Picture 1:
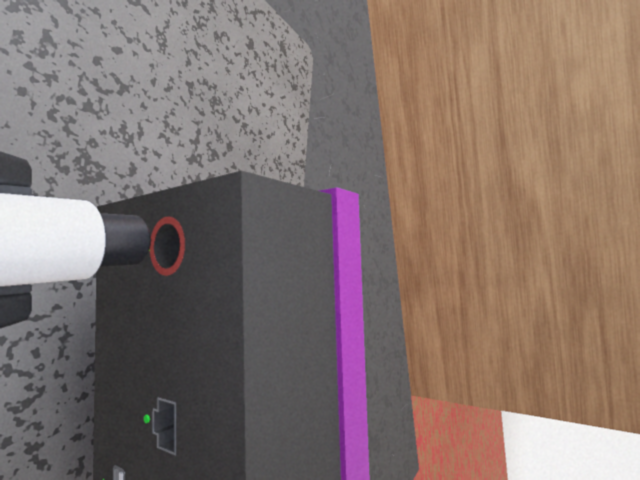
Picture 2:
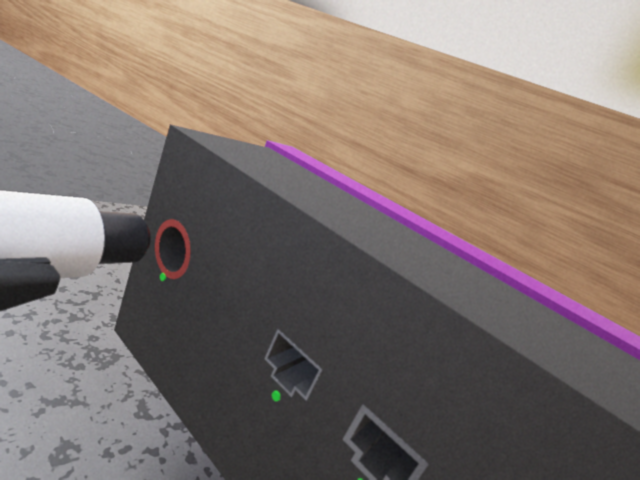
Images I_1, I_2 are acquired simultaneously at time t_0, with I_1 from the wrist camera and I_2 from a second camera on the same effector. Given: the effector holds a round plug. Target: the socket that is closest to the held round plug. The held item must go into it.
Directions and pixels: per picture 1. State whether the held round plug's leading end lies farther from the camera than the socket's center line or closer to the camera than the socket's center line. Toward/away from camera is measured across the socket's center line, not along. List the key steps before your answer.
Picture 1: tip at (140, 239), socket at (166, 245)
Picture 2: tip at (139, 238), socket at (171, 249)
Let g be the gap along the axis, d the offset away from picture 1's camera, and s the offset downward in picture 1
s ≈ -1.3 mm
In picture 1 it looks 6.2 mm out along the axis: 0.84 g + 0.54 d = 6.2
In picture 2 it looks -3.3 mm across the axis (down is positive): 0.79 d + 0.61 s = -3.3
Solving: g = 9.4 mm, d = -3.2 mm
Answer: closer

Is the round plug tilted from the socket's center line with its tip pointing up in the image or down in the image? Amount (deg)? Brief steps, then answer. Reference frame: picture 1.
Tip at (140, 239)
20 mm back along its center line: (51, 239)
If it were straight, that would be at (48, 235)
The difference has a component of 4.3 px down in the image
At about 4.8 px/mm, that's 4.3 / 4.8 = 0.9 mm
Its tail end leans asin(0.9 / 20) = 3° that way, so its tip points up in the image
Answer: up, 3 degrees

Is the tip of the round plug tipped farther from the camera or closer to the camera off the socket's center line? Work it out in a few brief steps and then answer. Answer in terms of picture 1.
Tip at (140, 239)
20 mm back along its center line: (51, 239)
If it were straight, that would be at (48, 235)
The difference has a component of 2.9 px closer to the camera
At about 1.97 px/mm, that's 2.9 / 1.97 = 1.5 mm
Its tail end leans asin(1.5 / 20) = 4° that way, so its tip points farther from the camera
Answer: farther

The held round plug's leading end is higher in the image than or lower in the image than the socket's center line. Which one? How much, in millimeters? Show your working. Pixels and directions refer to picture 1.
Tip at (140, 239), socket at (166, 245)
Gap along the axis ≈ 9.4 mm
Pushed straight in, it lands at (173, 241)
Its miss has a component of 4.7 px up in the image
Scale that way ≈ 3.63 px/mm
Offset = 4.7 / 3.63 = 1.3 mm
Answer: higher, 1.3 mm
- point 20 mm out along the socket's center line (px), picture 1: (89, 243)
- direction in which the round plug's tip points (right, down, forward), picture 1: [0.51, 0.00, 0.86]
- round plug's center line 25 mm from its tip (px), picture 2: (22, 237)
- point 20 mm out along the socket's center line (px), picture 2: (94, 253)
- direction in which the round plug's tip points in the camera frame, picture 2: [0.51, 0.00, 0.86]
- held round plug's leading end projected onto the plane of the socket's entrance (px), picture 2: (173, 236)

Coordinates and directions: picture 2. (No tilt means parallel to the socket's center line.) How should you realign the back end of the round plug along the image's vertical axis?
Tilt it down

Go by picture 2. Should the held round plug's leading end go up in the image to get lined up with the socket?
no

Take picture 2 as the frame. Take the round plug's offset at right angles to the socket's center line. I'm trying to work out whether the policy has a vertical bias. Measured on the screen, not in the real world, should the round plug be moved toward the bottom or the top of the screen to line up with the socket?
Bottom
